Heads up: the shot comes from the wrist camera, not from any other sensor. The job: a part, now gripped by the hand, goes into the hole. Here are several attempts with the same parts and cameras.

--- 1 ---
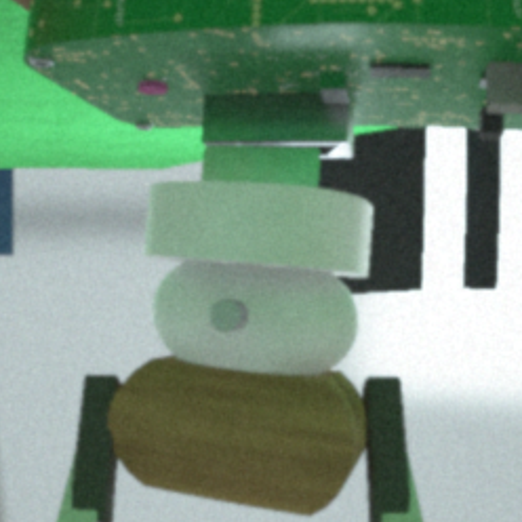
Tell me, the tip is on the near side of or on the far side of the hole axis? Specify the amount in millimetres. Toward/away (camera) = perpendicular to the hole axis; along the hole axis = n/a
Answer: 10.6 mm to the near side
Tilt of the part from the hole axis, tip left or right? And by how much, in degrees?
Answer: 3 degrees right
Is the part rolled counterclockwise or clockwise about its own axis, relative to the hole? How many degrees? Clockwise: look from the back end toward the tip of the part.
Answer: 4 degrees counterclockwise

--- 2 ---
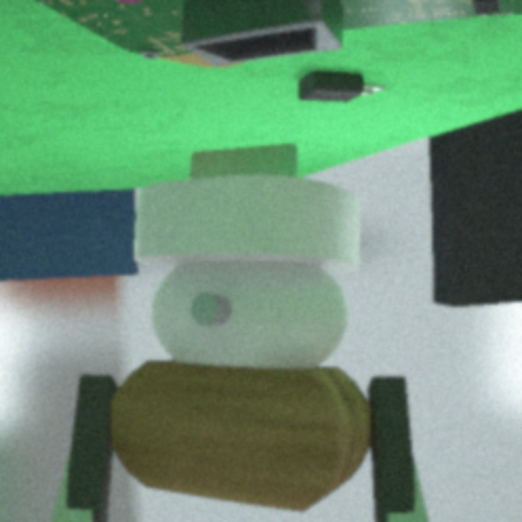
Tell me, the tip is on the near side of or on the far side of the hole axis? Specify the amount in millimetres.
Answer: 1.8 mm to the far side
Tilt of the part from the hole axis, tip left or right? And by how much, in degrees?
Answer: 1 degree right
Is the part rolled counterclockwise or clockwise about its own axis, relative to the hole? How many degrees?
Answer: 0 degrees

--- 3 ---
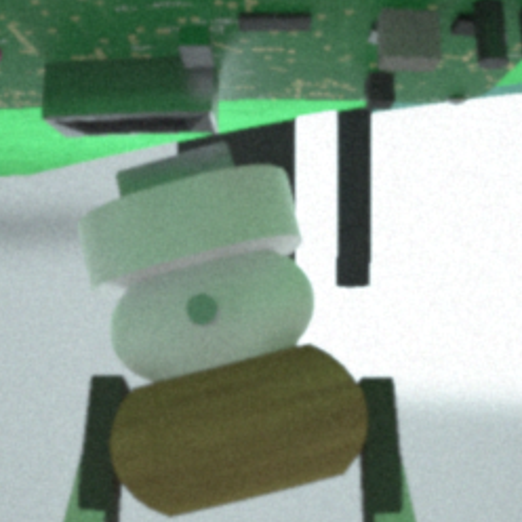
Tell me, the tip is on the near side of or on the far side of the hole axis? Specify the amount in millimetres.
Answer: 14.7 mm to the far side
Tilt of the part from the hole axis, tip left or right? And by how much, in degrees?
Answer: 14 degrees left
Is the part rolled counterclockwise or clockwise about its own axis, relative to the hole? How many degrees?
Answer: 0 degrees

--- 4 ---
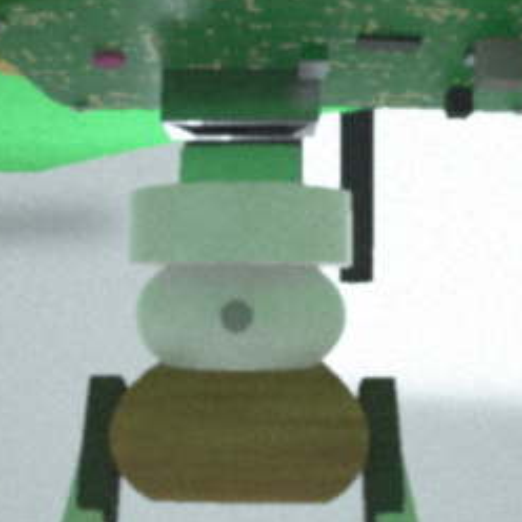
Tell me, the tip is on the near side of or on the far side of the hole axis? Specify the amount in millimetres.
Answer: 0.0 mm
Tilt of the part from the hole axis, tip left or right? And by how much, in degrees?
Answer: 0 degrees
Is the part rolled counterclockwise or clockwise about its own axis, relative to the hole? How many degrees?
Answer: 0 degrees

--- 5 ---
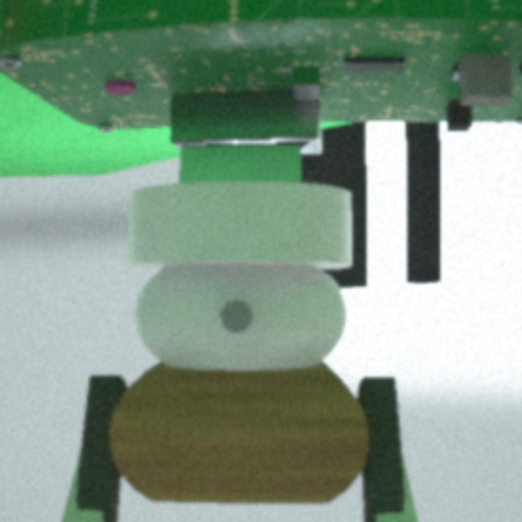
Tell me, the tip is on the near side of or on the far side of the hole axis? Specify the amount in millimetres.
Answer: 8.8 mm to the near side
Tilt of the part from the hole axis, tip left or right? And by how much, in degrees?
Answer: 0 degrees
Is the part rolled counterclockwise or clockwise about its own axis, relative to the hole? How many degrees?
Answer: 6 degrees clockwise

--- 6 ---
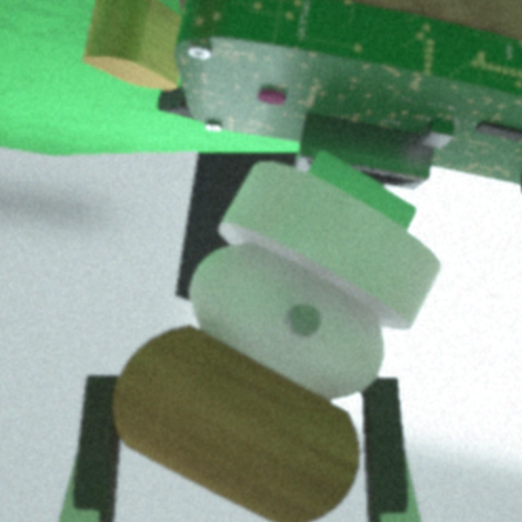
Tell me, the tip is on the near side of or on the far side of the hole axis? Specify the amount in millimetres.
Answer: 19.3 mm to the near side
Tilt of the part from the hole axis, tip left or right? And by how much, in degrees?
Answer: 19 degrees right
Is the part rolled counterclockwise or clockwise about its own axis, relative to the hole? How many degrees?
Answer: 5 degrees clockwise

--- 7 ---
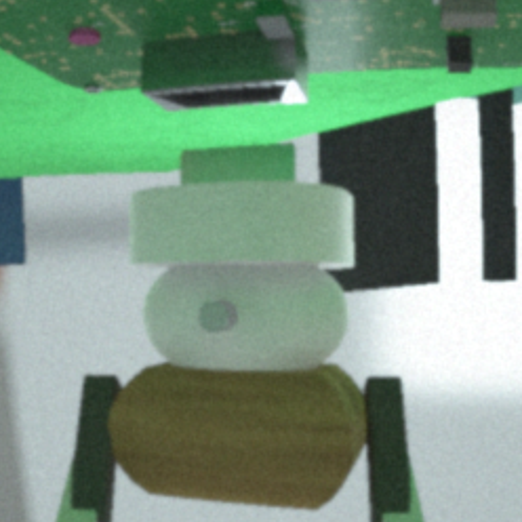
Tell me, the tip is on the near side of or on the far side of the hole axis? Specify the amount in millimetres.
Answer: 2.5 mm to the far side
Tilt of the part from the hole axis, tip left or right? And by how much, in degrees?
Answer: 0 degrees
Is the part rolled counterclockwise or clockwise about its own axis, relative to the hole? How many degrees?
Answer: 2 degrees counterclockwise

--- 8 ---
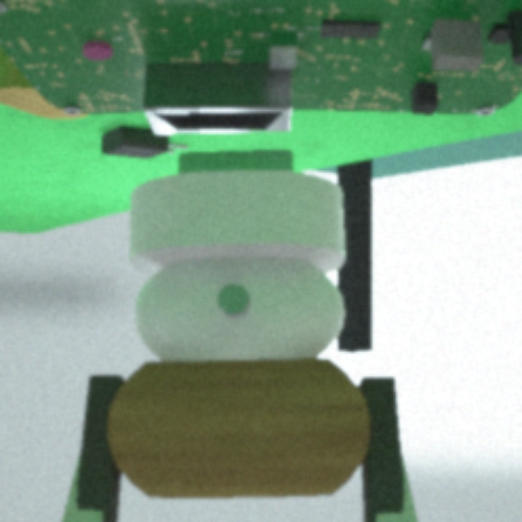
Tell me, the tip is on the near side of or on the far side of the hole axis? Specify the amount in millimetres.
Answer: 1.0 mm to the near side
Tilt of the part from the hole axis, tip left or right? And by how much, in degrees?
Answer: 1 degree left
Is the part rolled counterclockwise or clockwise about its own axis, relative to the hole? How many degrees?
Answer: 0 degrees
